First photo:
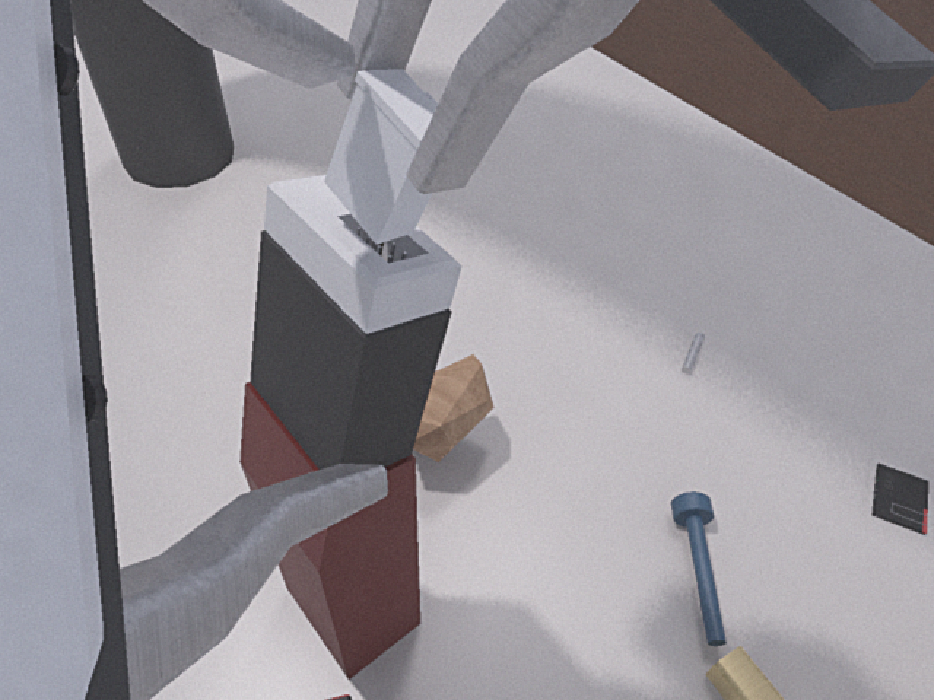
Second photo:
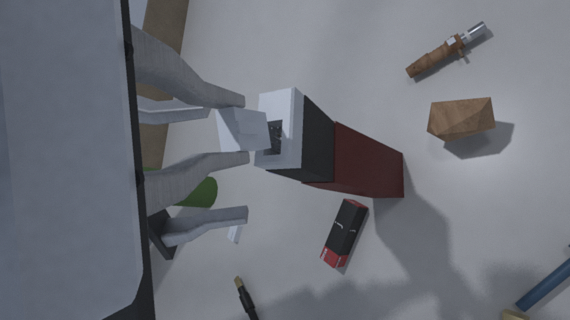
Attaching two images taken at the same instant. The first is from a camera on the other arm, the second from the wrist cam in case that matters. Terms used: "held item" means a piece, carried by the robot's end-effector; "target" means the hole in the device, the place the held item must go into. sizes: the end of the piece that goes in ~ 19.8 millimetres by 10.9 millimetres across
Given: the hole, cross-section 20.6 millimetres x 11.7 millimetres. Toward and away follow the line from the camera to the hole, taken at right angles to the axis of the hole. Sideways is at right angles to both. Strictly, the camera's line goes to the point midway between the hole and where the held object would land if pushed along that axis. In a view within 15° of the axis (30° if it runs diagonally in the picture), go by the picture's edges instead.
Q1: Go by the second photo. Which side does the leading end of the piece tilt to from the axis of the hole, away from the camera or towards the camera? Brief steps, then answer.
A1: Leading end at (260, 132)
20 mm back along its center line: (238, 130)
If it were straight, that would be at (238, 120)
The difference has a component of 3.8 px towards the camera
At about 1.49 px/mm, that's 3.8 / 1.49 = 2.6 mm
Its rear end leans asin(2.6 / 20) = 7° that way, so its leading end points away from the camera
Answer: Away
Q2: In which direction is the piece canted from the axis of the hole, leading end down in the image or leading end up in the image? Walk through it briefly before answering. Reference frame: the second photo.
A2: Leading end at (260, 132)
20 mm back along its center line: (238, 130)
If it were straight, that would be at (238, 120)
The difference has a component of 8.9 px down in the image
At about 2.0 px/mm, that's 8.9 / 2.0 = 4.4 mm
Its rear end leans asin(4.4 / 20) = 13° that way, so its leading end points up in the image
Answer: Up
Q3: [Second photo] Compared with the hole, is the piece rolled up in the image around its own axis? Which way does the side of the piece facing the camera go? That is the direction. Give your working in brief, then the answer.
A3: Across its leading end, its midline runs from (257, 114) to (263, 149)
Matched to the hole, that would run from (259, 114) to (261, 149)
So it's rolled about 6° up in the image
Answer: Yes
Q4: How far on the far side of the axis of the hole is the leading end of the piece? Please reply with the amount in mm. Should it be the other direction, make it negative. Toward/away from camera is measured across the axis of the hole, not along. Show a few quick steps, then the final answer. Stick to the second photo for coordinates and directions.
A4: The second photo: leading end at (260, 132), hole at (272, 137)
The first photo: leading end at (368, 208), hole at (382, 234)
Let g be the gap along the axis, d the offset away from the second photo's camera, and s the offset downward in the second photo
s ≈ 0.4 mm
In the second photo it looks 7.5 mm out along the axis: 0.59 g + 0.81 d = 7.5
In the first photo it looks 5.0 mm out along the axis: 0.86 g - 0.11 d - 0.49 s = 5.0
Solving: g = 6.6 mm, d = 4.4 mm
Answer: 4.4
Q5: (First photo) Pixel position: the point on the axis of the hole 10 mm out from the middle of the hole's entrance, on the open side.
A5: (390, 196)
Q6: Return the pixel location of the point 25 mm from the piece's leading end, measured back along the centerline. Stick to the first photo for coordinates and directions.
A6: (406, 117)
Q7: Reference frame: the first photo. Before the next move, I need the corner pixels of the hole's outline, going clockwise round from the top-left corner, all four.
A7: (337, 216), (377, 208), (429, 253), (388, 263)
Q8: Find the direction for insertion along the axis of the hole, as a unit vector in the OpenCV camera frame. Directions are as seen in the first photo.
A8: [-0.24, 0.76, 0.61]
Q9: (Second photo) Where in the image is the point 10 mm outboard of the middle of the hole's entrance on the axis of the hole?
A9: (263, 132)
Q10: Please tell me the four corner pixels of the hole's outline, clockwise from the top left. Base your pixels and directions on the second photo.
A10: (265, 121), (282, 119), (280, 154), (263, 155)
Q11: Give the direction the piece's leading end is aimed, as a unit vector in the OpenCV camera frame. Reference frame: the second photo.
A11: [0.48, -0.05, 0.88]
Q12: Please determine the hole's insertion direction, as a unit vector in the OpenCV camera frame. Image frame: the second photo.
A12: [0.49, 0.20, 0.85]
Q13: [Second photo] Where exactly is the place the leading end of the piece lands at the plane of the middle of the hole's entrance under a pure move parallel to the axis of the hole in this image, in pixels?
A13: (267, 135)
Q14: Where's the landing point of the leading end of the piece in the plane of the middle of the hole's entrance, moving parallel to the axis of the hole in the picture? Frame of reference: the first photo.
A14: (364, 233)
